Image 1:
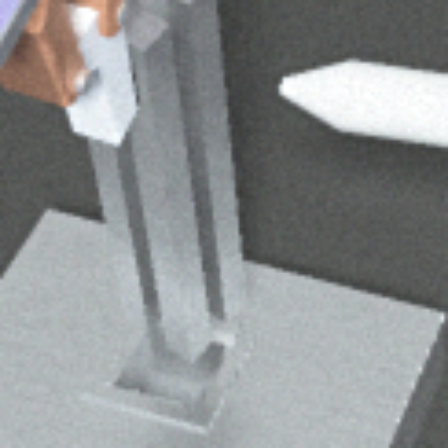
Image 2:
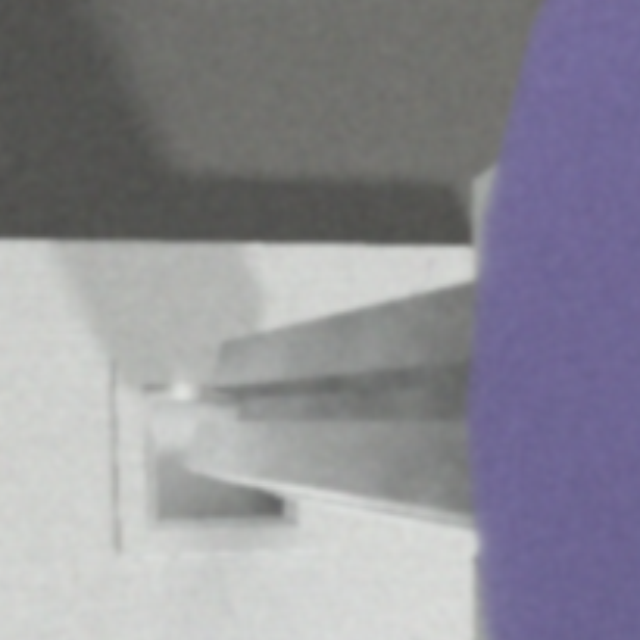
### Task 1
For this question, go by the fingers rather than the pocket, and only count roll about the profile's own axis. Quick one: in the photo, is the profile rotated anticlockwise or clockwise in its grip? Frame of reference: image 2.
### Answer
It's rotated clockwise in its grip.
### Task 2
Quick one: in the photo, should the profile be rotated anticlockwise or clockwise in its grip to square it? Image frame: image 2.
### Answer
It should be rotated anticlockwise in its grip.
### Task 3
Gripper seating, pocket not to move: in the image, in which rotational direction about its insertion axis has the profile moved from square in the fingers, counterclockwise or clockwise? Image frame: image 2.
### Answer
Clockwise
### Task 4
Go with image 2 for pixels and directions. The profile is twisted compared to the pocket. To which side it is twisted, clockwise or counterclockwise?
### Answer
Clockwise
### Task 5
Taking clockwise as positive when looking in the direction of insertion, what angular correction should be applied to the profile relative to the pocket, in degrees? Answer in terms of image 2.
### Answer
-17°
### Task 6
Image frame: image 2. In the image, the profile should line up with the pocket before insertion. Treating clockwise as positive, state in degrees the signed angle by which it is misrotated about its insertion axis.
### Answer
+17°
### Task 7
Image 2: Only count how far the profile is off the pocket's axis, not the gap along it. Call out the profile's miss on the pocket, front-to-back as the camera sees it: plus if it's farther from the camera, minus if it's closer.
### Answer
+2.1 mm
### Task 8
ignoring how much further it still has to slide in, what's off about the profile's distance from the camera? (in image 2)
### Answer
it's too far
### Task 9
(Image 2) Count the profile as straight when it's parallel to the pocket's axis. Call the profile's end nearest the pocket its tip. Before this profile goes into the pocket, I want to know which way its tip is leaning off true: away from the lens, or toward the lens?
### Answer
Away from the lens
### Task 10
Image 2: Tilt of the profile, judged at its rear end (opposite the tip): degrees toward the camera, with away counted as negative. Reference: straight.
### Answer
12°
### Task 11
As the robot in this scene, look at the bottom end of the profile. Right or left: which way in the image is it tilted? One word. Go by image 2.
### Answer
left
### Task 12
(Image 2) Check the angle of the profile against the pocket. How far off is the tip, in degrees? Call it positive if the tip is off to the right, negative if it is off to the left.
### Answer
-11°
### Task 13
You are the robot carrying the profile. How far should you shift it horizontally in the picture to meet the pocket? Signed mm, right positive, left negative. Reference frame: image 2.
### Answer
-4.5 mm
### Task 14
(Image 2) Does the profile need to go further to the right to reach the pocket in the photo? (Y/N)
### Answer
N
